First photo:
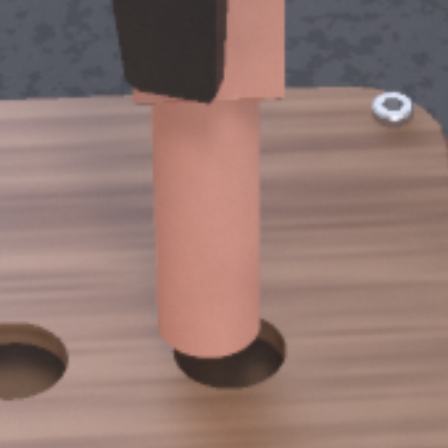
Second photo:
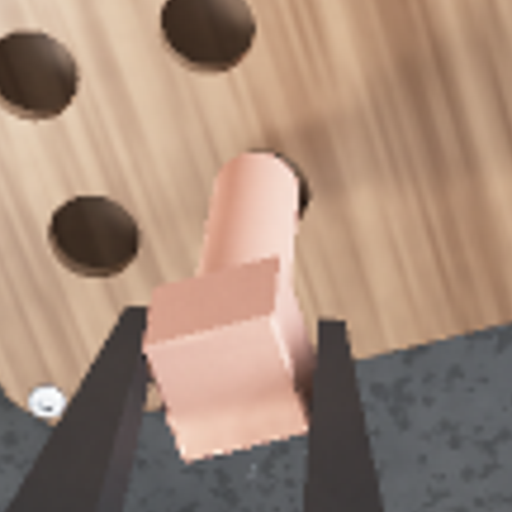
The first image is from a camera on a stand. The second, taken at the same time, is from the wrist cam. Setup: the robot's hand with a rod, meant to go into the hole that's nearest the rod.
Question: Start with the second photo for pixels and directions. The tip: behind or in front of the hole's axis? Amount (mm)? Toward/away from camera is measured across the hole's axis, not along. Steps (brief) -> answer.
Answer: The second photo: tip at (257, 187), hole at (263, 193)
The first photo: tip at (209, 333), hole at (229, 350)
Let g be the gap along the axis, d the offset away from the second photo's camera, and s the offset to the right in the second photo
s ≈ -0.8 mm
In the second photo it looks -0.6 mm out along the axis: 0.43 g + 0.91 d = -0.6
In the first photo it looks 1.7 mm out along the axis: 0.73 g - 0.26 d + 0.62 s = 1.7
Solving: g = 2.4 mm, d = -1.8 mm
Final answer: 1.8 mm in front
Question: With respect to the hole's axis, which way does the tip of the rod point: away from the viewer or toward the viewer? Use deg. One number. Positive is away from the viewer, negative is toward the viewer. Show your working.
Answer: If it were straight, the rod would be seen about 25° from end-on
It's seen about 25° from end-on
Its rear end leans 25 - 25 = 0°
Final answer: 0
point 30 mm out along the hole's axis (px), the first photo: (225, 110)
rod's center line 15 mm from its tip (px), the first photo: (207, 215)
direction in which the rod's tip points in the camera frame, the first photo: [-0.04, 0.67, 0.74]
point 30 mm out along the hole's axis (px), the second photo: (244, 313)
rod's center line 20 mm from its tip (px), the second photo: (246, 264)
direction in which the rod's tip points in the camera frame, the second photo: [-0.01, -0.45, 0.89]
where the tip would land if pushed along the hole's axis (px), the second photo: (258, 178)
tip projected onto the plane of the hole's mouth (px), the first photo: (209, 350)
